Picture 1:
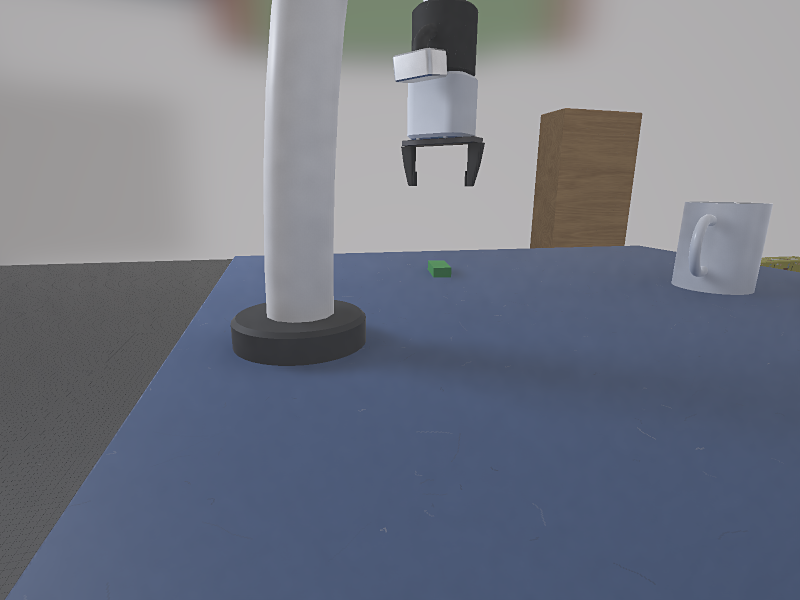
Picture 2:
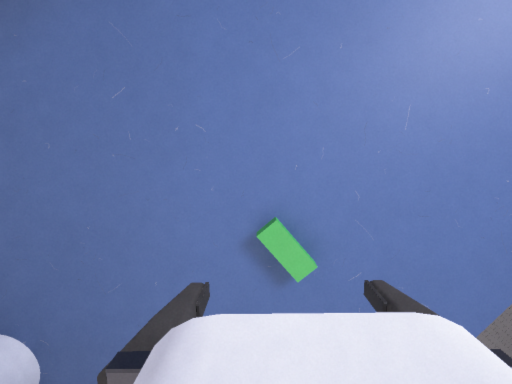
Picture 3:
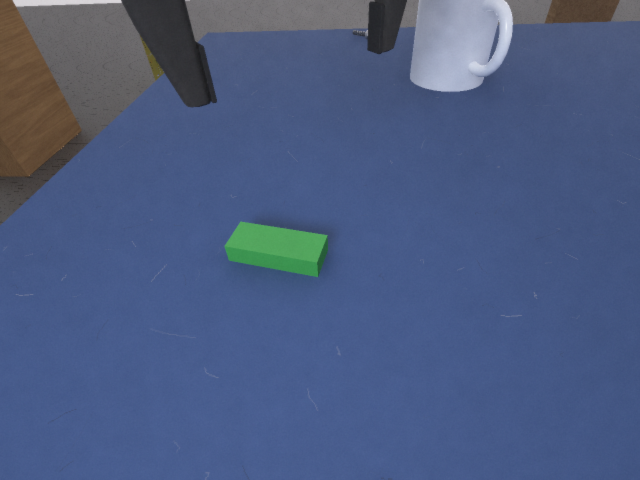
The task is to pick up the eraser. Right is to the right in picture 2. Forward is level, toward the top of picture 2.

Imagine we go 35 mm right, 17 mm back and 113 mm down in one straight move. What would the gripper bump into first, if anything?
The eraser
